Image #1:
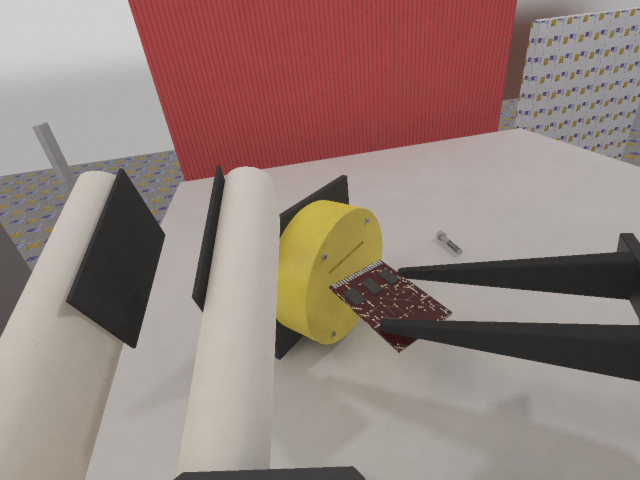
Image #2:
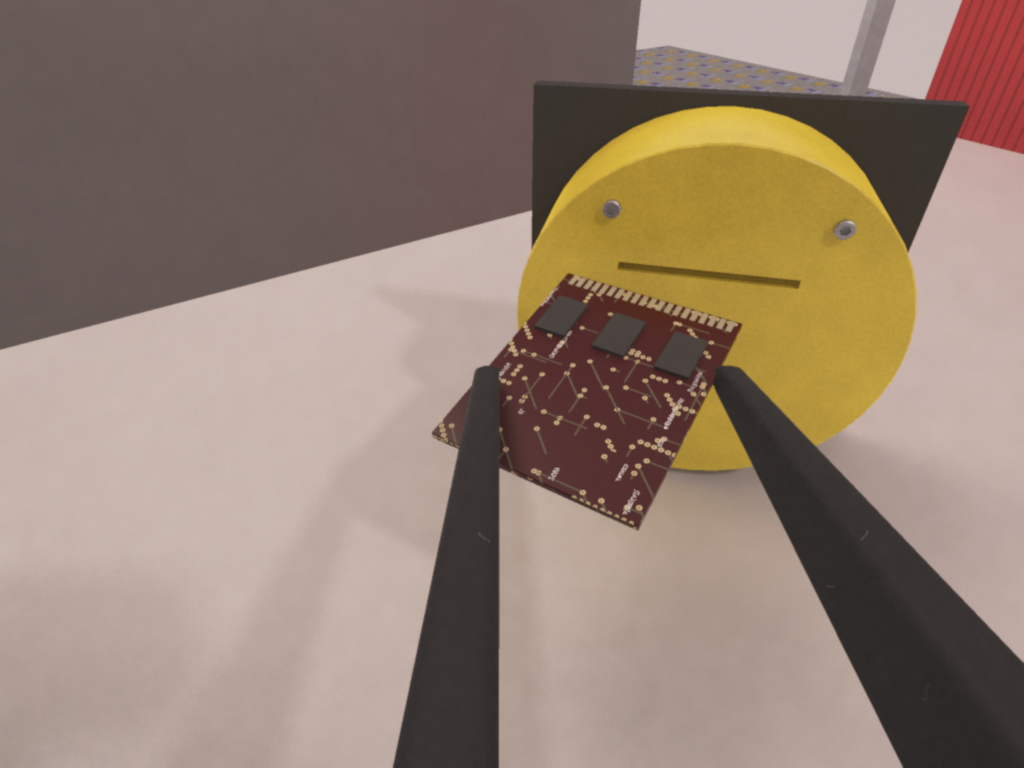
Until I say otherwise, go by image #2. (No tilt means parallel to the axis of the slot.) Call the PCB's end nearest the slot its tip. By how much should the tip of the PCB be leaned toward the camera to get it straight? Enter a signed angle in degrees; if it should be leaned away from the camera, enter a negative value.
-7°

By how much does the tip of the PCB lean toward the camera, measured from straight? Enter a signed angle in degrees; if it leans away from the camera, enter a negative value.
7°

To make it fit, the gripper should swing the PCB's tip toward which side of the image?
Left

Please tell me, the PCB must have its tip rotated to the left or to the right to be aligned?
To the left.

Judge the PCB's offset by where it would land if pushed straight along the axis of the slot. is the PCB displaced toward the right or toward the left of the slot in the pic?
toward the left

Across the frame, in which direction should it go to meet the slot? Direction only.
right

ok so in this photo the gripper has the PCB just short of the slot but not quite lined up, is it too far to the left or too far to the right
too far to the left
